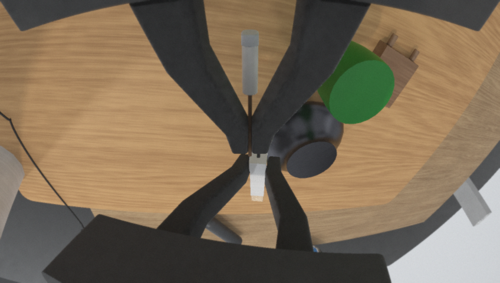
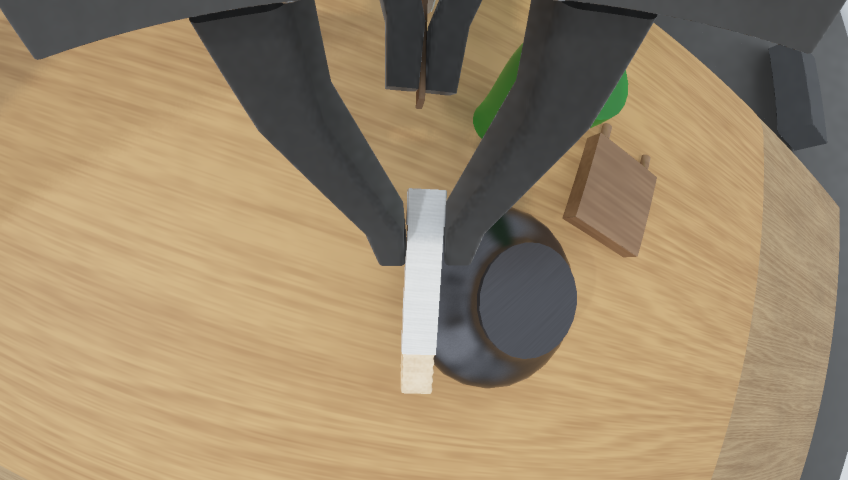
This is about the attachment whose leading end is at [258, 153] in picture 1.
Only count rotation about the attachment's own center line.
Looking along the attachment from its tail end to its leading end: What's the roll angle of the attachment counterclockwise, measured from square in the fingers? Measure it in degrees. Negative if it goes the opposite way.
-3
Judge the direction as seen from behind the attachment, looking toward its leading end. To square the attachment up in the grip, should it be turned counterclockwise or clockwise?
Counterclockwise
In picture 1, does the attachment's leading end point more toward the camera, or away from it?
Toward
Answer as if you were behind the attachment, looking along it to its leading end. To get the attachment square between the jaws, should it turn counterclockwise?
Yes
